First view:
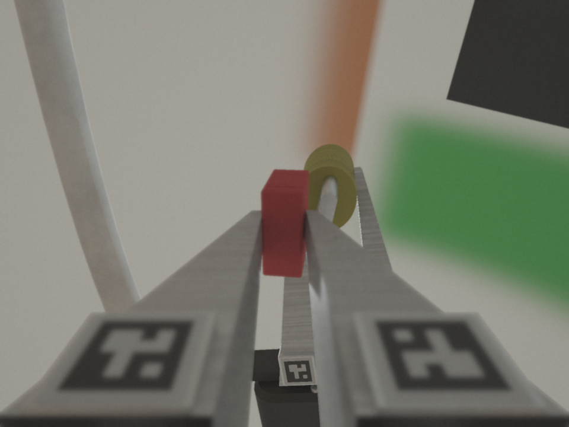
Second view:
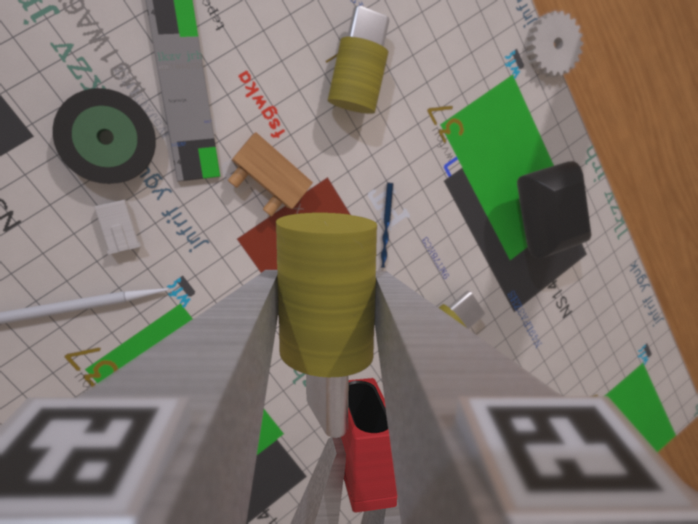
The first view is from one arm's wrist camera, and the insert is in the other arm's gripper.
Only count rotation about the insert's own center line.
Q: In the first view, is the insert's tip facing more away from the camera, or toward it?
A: toward

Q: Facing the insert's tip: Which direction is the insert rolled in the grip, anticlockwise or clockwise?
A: clockwise
